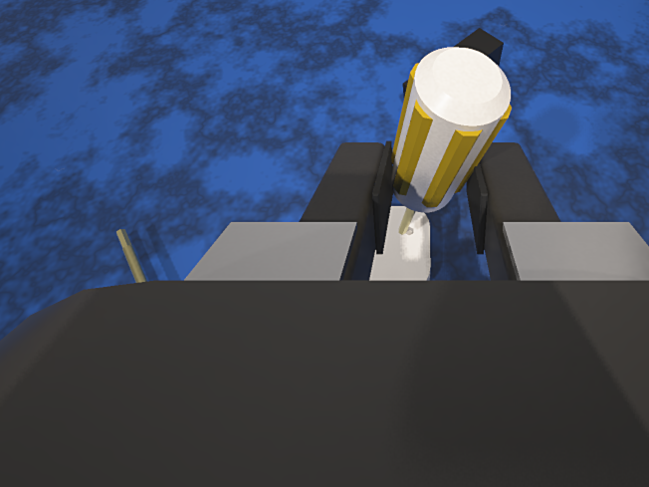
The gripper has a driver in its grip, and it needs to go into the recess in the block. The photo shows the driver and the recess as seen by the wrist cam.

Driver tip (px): [402, 231]
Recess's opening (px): [409, 231]
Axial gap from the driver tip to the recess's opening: 11 mm
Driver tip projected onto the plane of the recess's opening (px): [403, 240]
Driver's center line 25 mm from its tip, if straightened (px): [397, 206]

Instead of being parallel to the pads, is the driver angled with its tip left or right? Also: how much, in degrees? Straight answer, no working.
Left, 11°

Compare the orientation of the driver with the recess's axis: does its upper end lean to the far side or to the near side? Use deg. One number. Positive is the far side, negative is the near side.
-5

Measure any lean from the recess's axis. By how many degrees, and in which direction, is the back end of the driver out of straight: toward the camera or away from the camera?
5°, toward the camera

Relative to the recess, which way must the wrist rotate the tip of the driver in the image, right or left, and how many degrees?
Right, 10 degrees

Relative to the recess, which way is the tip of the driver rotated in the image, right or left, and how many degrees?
Left, 10 degrees

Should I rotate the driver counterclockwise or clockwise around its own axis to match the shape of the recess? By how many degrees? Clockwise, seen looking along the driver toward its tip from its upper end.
Hard to tell from this view: somewhere between 10° clockwise and 22° counterclockwise. I'd look again from closer, or from another side.

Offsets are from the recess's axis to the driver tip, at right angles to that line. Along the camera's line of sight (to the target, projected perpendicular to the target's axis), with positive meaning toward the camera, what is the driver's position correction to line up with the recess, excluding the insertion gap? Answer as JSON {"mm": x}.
{"mm": -4}
